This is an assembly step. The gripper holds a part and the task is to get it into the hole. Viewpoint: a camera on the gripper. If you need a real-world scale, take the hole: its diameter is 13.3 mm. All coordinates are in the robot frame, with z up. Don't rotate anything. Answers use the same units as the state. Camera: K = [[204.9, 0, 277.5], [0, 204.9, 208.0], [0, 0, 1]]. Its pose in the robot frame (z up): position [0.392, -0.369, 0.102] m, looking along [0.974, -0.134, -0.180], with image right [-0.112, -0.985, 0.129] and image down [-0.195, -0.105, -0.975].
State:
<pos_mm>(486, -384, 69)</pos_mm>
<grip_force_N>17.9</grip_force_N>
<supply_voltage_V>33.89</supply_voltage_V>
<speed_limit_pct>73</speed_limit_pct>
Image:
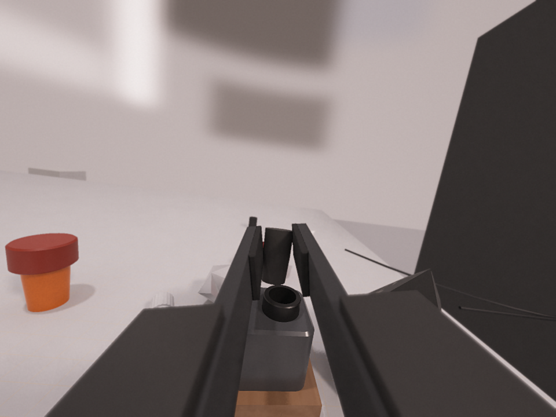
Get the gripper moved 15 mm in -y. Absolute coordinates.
(486, -399, 69)
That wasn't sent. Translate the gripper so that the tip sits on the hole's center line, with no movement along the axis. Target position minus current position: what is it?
(0, -5, 0)
